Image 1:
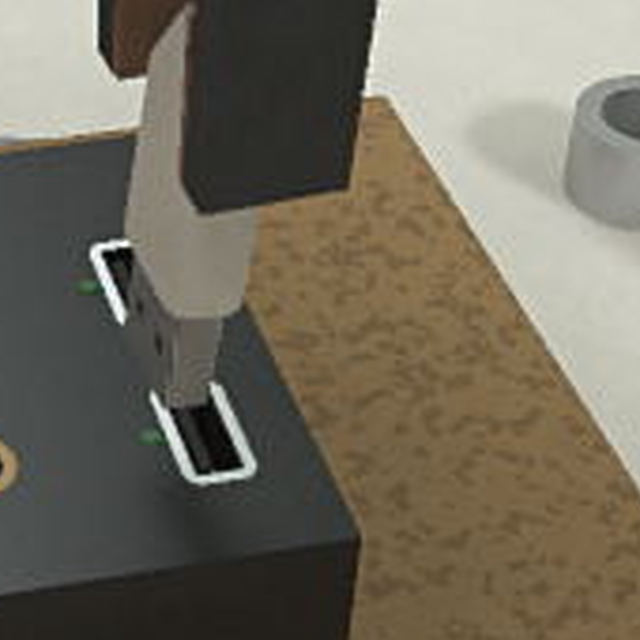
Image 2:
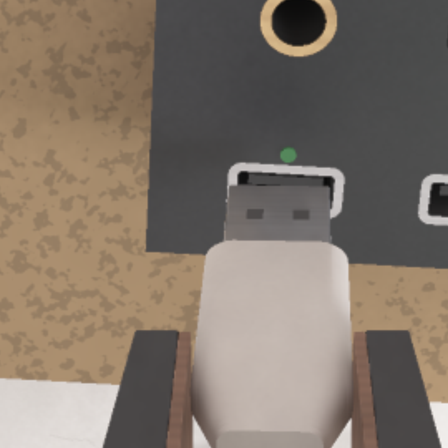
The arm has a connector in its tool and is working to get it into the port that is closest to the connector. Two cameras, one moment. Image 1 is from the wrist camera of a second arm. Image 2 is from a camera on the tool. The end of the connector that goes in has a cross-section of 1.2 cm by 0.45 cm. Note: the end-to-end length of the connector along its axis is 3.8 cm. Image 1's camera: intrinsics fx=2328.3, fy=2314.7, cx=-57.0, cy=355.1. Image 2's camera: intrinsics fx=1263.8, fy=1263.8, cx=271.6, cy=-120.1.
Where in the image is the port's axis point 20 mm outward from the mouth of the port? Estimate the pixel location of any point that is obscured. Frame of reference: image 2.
(287, 284)

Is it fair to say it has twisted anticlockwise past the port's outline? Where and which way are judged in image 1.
Yes

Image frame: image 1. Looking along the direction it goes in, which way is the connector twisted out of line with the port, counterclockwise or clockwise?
It's twisted 4° counterclockwise out of line.

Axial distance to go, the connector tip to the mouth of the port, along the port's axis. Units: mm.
10.1 mm

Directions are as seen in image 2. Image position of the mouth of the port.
(285, 190)

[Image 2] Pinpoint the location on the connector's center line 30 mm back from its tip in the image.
(272, 388)

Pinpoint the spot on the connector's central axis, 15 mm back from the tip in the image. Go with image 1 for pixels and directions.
(185, 243)

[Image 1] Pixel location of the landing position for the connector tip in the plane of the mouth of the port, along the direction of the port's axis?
(159, 446)

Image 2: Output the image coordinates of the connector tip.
(279, 200)

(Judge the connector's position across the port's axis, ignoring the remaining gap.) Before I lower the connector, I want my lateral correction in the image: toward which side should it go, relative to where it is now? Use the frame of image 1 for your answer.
The right.

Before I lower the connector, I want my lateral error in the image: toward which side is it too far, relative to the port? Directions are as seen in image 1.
The left.

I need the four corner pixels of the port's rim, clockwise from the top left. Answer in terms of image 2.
(237, 170), (335, 176), (332, 210), (235, 204)

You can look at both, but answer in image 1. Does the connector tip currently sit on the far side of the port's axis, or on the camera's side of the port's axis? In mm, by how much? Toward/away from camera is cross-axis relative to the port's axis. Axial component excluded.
Camera's side, 2.6 mm

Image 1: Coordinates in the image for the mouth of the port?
(203, 431)

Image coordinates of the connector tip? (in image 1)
(164, 367)

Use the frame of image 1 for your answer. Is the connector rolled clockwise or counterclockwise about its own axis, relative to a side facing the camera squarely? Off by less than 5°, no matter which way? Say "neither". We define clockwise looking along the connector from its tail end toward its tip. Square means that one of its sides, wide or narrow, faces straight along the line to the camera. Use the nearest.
Counterclockwise

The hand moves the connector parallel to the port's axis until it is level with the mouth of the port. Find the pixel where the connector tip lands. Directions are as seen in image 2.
(278, 157)

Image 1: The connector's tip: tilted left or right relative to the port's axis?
Left

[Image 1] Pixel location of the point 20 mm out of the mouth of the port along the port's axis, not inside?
(214, 271)

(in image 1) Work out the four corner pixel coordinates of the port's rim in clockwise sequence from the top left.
(161, 395), (209, 388), (246, 469), (196, 477)
